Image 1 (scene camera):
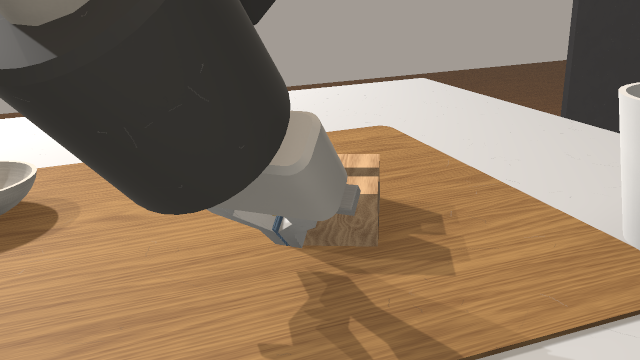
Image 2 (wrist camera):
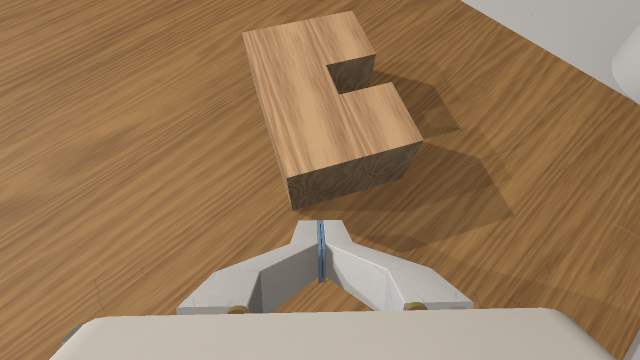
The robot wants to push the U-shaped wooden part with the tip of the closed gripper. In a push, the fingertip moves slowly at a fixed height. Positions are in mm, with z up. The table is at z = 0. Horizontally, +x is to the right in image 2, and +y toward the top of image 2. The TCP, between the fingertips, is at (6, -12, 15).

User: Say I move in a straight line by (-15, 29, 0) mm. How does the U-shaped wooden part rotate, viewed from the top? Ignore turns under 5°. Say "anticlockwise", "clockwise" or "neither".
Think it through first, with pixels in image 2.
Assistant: The push goes from (320, 235) to (284, 166).
In image 2, it goes mostly up.
The center of mass is at (320, 107).
The push's line passes left of the center of mass.
Pushing up, left of the center of mass, turns it clockwise.
Answer: clockwise

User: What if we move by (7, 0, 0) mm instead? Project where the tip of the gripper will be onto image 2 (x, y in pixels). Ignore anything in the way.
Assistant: (338, 235)

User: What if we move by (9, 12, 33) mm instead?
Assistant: (352, 163)
